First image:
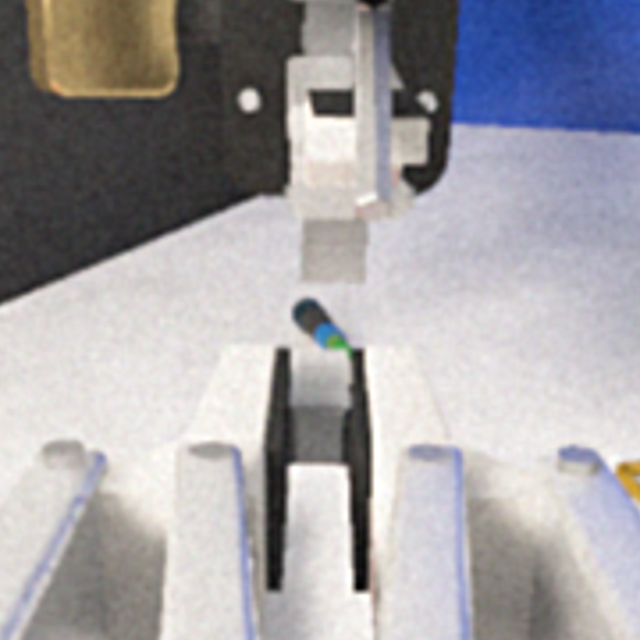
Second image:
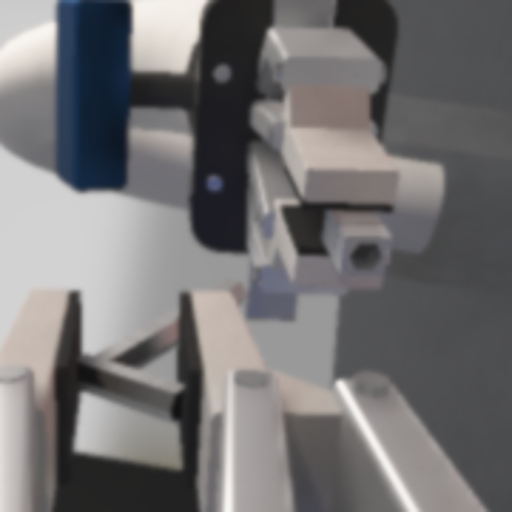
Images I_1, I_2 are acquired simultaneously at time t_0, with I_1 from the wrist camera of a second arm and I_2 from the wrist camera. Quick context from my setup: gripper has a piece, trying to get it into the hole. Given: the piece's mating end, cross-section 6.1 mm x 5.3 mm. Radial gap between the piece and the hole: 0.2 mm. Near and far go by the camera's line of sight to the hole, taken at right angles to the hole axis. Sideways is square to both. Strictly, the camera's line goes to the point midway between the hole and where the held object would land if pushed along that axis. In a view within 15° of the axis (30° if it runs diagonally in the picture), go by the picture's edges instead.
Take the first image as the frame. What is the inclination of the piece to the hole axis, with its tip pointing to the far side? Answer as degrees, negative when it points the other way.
32.5

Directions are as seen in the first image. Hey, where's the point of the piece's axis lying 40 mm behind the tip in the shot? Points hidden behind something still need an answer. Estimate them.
(372, 37)

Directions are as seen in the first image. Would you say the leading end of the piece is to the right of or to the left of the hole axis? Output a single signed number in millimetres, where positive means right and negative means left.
9

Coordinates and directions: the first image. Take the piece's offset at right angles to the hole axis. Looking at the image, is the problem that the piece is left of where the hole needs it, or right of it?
It's right of it.

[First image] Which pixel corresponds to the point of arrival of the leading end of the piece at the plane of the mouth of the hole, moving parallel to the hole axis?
(374, 214)

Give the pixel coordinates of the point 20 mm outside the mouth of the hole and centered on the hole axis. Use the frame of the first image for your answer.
(320, 335)

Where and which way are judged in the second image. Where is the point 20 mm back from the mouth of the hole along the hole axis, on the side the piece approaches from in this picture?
(388, 294)

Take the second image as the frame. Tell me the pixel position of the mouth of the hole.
(366, 256)

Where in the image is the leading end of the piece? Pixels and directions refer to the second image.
(234, 291)

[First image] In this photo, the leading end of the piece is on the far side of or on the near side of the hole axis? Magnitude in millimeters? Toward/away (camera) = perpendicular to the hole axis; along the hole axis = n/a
near side, 24 mm

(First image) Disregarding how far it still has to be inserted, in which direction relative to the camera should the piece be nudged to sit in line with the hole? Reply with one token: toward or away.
away

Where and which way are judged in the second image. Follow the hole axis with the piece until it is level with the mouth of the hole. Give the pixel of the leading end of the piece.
(233, 287)

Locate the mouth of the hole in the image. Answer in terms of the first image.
(320, 376)

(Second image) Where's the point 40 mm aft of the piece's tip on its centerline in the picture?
(117, 362)

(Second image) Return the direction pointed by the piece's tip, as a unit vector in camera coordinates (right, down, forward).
[0.60, -0.36, 0.72]

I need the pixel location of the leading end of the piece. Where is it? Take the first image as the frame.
(373, 211)

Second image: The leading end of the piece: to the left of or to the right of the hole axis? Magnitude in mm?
left, 26 mm
